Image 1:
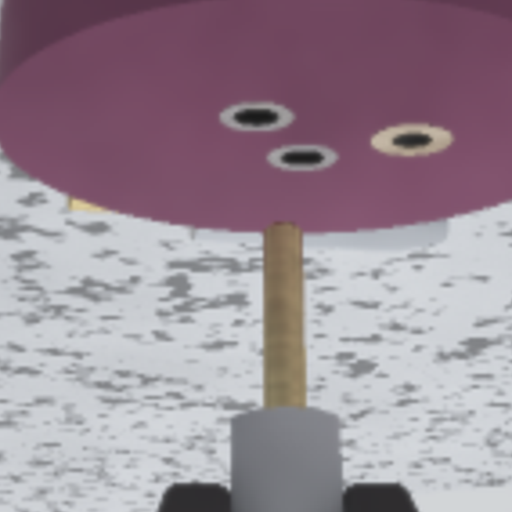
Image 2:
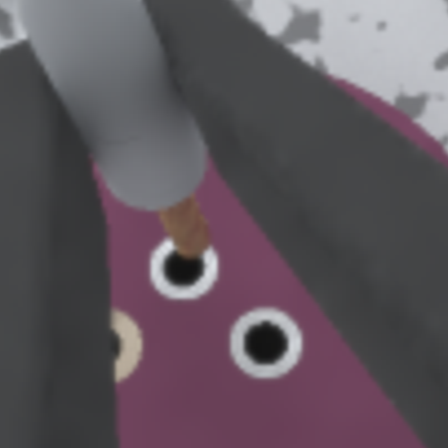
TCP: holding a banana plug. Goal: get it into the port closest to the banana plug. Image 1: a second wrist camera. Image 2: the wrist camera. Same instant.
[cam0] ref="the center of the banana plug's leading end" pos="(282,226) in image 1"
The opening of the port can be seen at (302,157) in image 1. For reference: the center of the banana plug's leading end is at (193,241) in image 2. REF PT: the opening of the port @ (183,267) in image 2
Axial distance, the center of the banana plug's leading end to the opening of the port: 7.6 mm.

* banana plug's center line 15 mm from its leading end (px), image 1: (285,385)
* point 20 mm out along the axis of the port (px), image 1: (307,360)
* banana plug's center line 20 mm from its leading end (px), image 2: (149,150)
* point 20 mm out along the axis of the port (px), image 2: (140,181)
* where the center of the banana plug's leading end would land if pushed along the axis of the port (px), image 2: (208,272)
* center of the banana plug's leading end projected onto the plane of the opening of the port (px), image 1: (281,151)
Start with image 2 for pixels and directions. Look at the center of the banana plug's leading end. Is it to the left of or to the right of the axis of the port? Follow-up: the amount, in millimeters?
2 mm right
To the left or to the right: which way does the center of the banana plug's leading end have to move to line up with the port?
left
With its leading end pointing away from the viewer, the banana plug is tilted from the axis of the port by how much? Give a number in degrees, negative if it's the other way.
0
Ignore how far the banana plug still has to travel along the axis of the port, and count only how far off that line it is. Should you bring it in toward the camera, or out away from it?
Out away from it
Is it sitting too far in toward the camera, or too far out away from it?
Too far in toward the camera
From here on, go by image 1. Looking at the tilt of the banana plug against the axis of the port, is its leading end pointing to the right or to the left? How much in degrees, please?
0°
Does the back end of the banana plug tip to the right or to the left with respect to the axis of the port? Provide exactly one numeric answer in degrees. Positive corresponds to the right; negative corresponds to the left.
0
